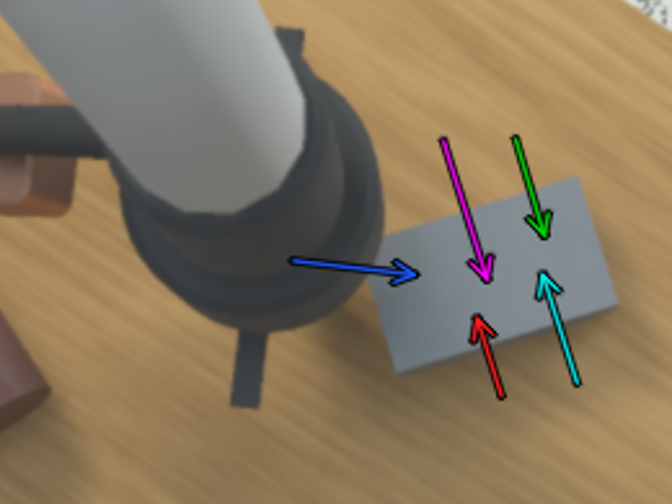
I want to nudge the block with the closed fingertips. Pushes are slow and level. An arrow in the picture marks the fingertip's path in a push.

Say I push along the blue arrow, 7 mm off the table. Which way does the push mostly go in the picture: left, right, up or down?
right

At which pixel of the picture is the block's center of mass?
(486, 279)

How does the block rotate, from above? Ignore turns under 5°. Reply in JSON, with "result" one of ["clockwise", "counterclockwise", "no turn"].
{"result": "no turn"}
